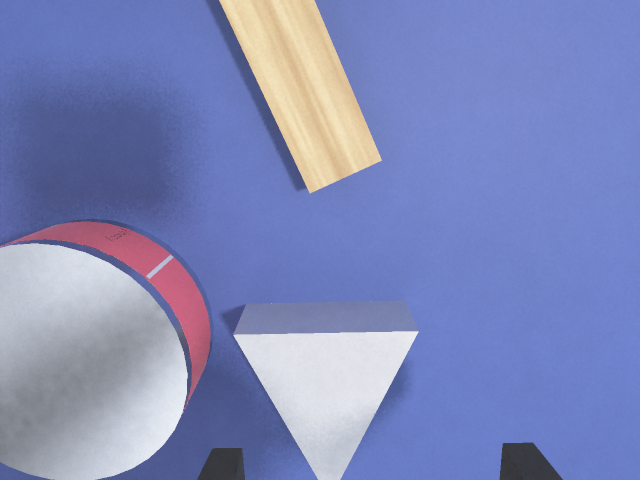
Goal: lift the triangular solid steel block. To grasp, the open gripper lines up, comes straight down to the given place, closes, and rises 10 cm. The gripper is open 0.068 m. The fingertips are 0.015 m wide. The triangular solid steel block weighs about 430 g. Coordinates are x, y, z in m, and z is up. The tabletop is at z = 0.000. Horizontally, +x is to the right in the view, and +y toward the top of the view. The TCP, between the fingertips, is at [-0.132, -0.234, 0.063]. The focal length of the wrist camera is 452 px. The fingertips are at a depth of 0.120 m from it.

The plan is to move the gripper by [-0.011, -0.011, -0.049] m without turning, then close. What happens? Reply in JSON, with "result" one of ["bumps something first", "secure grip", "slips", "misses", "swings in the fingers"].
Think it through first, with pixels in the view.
Open fingertips: [239, 397] and [420, 394]
Their height above the table: 0.014 m
Way in: clear.
The fingers overlap it by 0.013 m from their tips.
Width at the pads: 0.038 m
Once gripped, the pads press on it about 25° from head-on.
Weight: about 430 g
Center of mass: [326, 371], 0.010 m horizontally from the middle of where it's gripped
The pads can hold that.
Answer: {"result": "secure grip"}
